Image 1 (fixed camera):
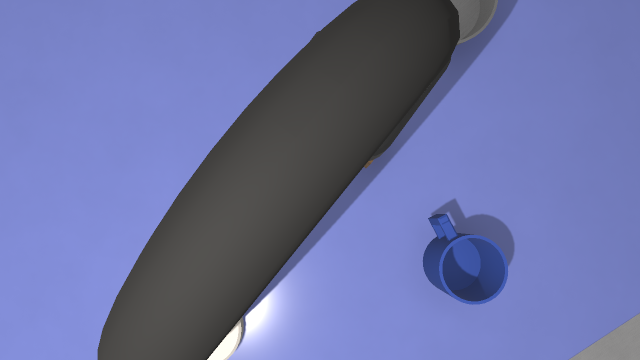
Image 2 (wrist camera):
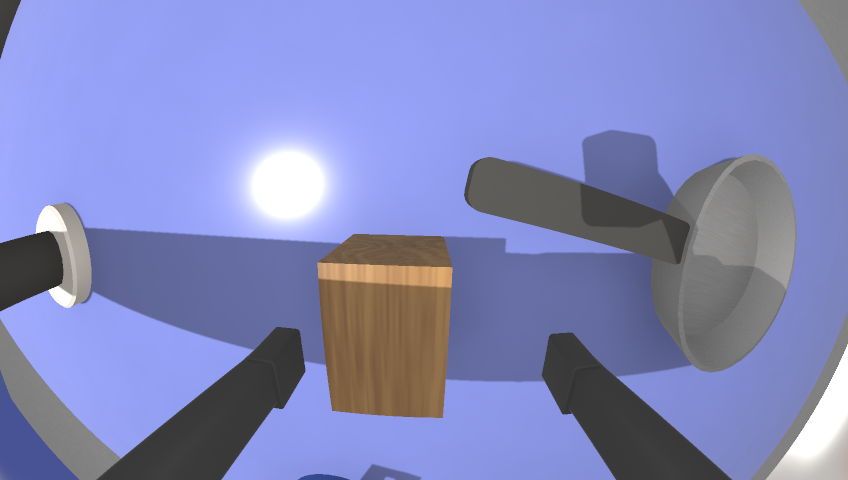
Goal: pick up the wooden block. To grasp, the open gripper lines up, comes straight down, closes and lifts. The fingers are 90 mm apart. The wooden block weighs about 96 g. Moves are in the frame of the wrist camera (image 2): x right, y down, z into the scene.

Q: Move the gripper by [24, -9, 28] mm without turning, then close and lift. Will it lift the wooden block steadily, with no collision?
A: No

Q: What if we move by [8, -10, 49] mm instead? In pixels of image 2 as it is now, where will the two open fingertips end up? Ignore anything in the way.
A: [350, 301] and [526, 304]
